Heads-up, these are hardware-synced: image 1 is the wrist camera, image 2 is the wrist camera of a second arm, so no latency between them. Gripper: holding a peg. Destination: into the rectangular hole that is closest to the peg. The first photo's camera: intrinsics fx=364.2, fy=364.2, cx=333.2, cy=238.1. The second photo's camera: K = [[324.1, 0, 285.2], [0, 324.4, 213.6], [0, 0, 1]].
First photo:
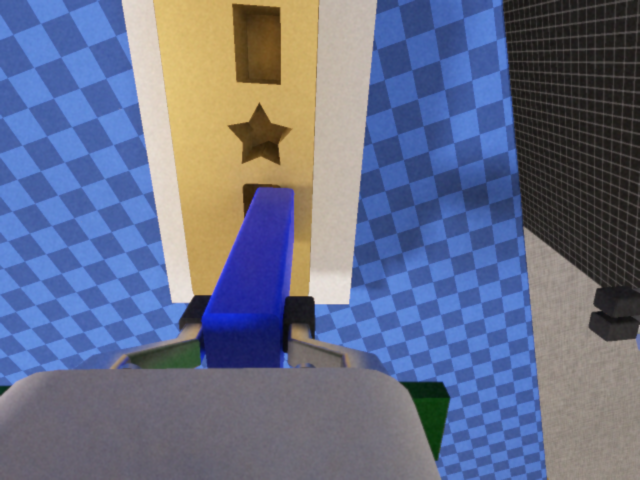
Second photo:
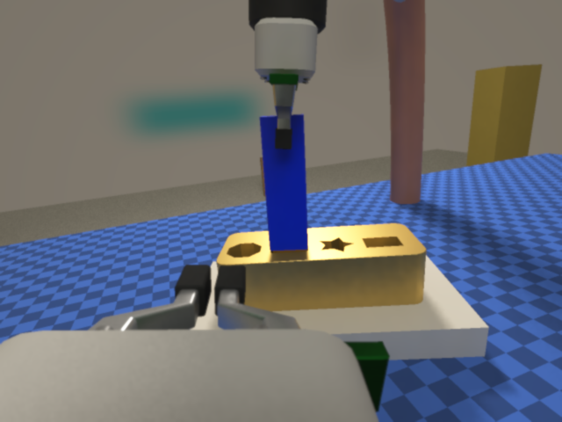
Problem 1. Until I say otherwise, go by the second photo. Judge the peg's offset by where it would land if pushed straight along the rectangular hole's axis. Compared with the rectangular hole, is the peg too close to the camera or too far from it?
Too close
